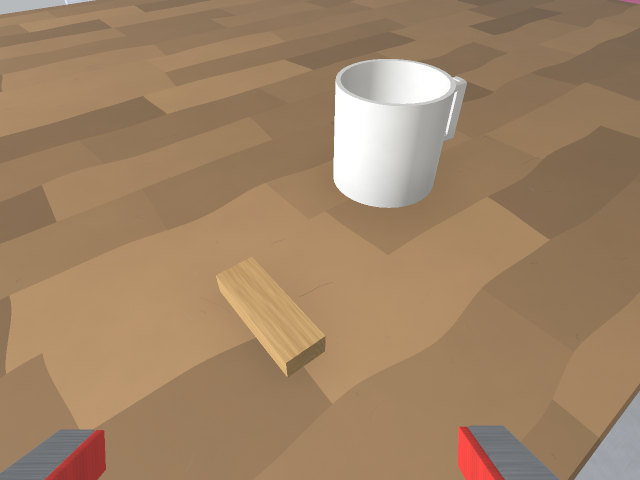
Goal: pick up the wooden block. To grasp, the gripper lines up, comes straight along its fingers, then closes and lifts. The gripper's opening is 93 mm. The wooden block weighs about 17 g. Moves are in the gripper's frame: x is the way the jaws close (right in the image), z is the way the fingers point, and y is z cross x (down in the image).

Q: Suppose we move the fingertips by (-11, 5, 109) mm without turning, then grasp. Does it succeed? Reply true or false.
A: true

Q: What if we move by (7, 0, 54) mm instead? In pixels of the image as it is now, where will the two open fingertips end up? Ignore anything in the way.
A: (196, 370) and (428, 368)
